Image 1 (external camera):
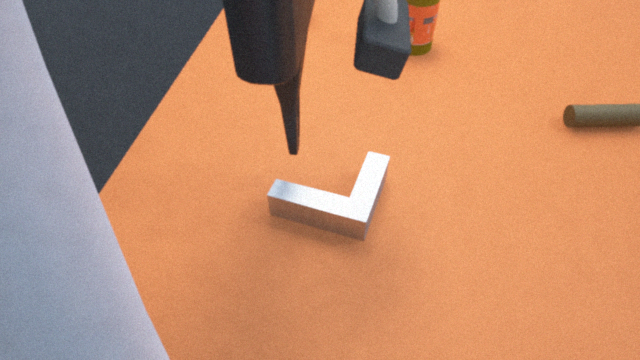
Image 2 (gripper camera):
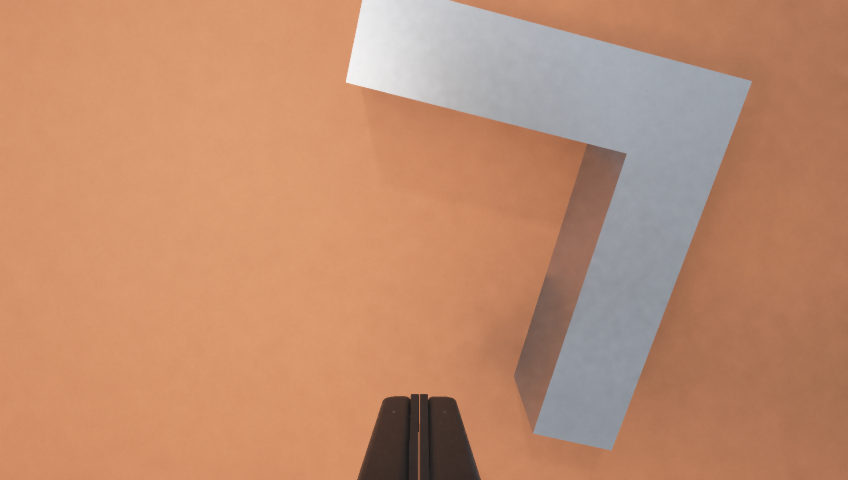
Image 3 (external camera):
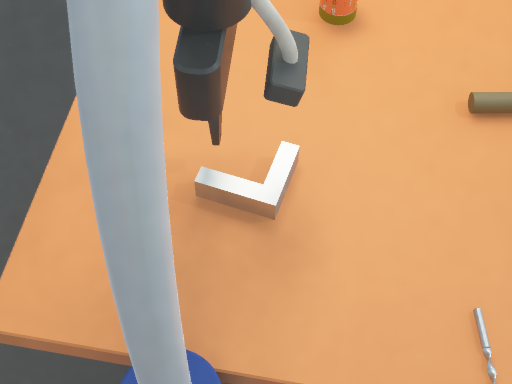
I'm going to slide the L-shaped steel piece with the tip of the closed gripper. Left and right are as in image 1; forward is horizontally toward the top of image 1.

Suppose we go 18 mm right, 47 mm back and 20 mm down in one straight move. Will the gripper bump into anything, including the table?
Yes.
